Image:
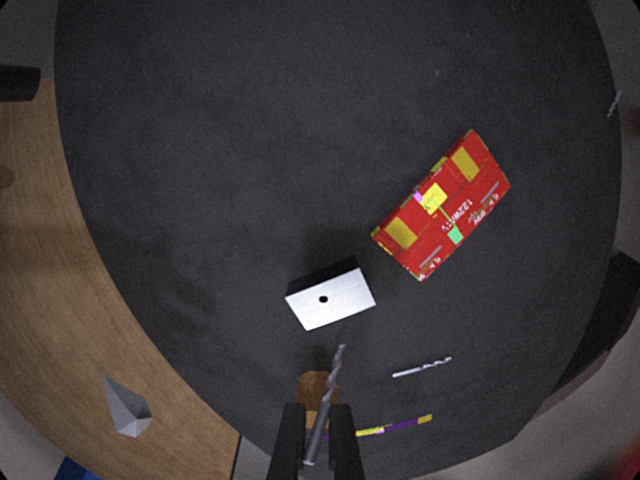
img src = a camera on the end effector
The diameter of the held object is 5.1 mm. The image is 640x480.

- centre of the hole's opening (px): (323, 299)
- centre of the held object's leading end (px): (341, 345)
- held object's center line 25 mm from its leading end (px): (331, 385)
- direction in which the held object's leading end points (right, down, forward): [0.25, -0.42, 0.87]
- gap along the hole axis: 24 mm
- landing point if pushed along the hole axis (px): (339, 316)

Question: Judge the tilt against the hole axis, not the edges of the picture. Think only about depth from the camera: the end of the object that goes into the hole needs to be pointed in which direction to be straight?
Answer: Away from the camera

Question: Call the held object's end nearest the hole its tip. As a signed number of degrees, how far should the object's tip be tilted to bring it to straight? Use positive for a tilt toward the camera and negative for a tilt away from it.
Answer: -3°

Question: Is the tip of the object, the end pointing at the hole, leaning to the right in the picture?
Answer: Yes

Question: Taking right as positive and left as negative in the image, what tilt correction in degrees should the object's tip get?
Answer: -14°

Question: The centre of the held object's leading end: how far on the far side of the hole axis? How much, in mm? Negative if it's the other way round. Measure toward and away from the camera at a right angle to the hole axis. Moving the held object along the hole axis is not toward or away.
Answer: 13

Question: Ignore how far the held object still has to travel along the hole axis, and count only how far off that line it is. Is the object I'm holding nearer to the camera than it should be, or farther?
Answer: It's farther than it should be.
